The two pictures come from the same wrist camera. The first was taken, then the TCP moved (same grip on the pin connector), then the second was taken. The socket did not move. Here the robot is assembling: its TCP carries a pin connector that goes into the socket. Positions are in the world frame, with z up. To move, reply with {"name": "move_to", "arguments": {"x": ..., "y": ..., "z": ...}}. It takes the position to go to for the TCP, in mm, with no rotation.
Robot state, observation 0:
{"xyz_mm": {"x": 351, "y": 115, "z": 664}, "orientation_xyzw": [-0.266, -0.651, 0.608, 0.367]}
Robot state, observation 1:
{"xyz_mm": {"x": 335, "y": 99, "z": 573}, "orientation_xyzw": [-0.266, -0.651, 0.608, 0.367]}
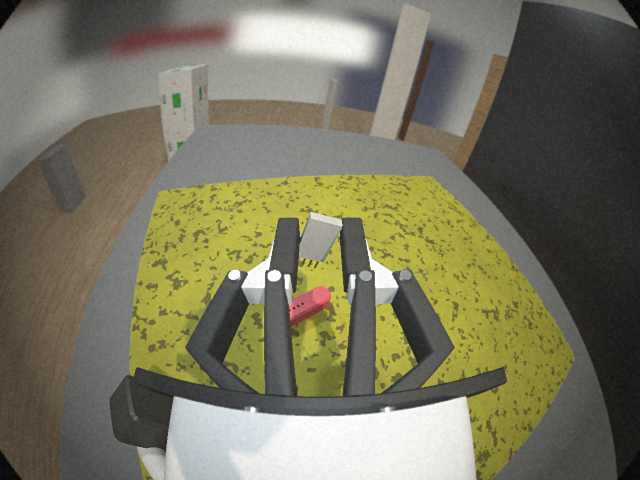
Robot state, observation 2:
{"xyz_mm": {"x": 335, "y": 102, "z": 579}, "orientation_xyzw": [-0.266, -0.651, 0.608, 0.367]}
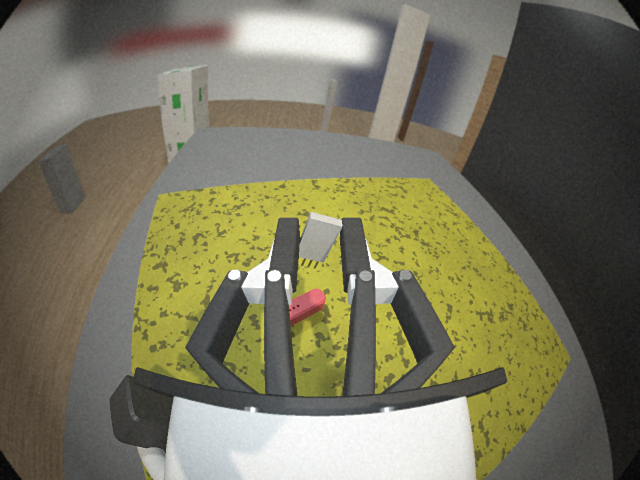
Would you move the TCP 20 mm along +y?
{"name": "move_to", "arguments": {"x": 335, "y": 122, "z": 579}}
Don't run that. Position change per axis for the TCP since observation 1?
{"x": 0, "y": 3, "z": 6}
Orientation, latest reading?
[-0.266, -0.651, 0.608, 0.367]
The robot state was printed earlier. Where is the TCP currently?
{"x": 335, "y": 102, "z": 579}
